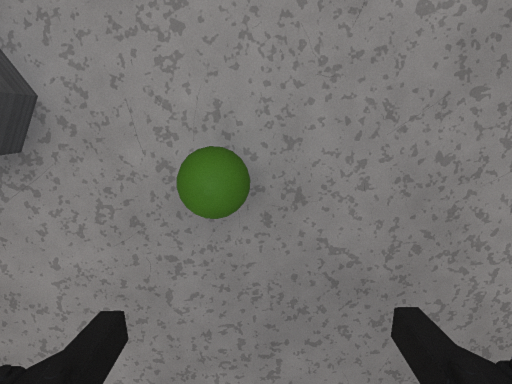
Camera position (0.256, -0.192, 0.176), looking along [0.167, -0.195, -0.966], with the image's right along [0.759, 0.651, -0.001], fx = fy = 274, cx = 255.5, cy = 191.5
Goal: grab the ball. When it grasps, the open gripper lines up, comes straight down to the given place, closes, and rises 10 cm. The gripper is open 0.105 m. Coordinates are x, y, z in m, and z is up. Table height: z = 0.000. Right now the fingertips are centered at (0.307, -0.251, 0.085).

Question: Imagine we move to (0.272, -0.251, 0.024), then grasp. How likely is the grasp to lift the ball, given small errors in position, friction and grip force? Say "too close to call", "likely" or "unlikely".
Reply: unlikely
